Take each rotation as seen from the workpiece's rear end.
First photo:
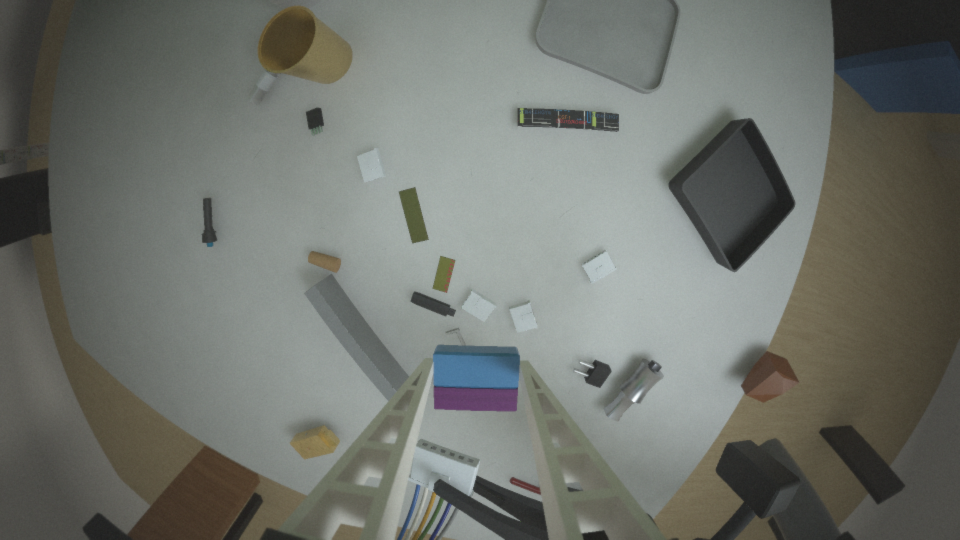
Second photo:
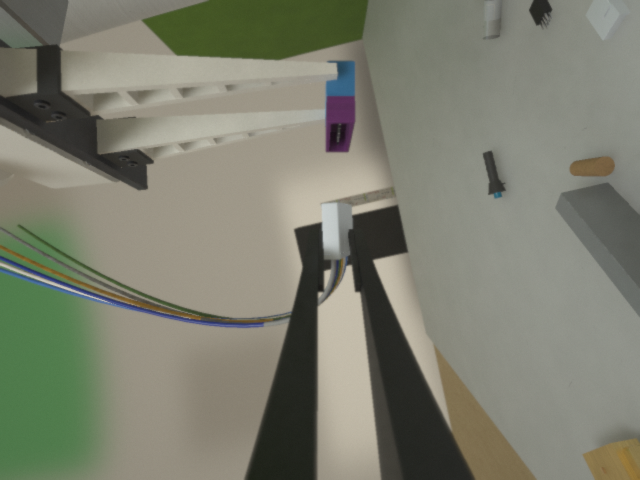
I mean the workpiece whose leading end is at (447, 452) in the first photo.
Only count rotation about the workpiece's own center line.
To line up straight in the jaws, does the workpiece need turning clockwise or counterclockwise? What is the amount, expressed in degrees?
16° clockwise
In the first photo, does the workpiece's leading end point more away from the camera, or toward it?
toward
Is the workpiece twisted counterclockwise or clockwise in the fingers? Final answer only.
counterclockwise
